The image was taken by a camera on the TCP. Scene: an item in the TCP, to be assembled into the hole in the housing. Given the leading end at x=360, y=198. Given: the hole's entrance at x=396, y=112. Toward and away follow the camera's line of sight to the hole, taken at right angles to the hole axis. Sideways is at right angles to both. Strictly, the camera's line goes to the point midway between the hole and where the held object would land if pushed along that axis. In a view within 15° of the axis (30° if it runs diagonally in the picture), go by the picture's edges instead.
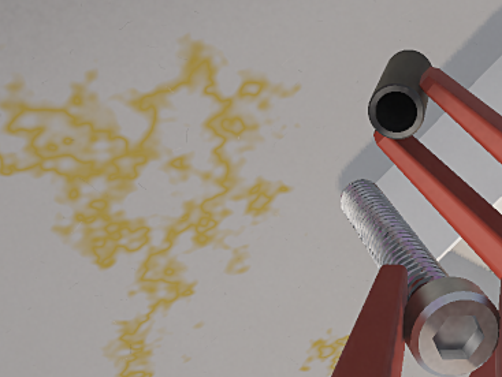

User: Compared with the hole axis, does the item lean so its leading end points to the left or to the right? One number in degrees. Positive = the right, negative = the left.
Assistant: -19

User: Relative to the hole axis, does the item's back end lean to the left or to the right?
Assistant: right

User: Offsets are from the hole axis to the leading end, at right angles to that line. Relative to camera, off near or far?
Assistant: Far

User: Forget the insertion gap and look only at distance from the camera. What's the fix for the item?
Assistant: Move it toward the camera.
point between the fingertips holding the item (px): x=452, y=307
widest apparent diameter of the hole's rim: 43 px
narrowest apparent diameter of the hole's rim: 41 px
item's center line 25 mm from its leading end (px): x=396, y=249
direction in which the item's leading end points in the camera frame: [-0.31, -0.37, 0.88]
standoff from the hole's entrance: 27.2 mm
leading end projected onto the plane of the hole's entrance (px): x=376, y=155
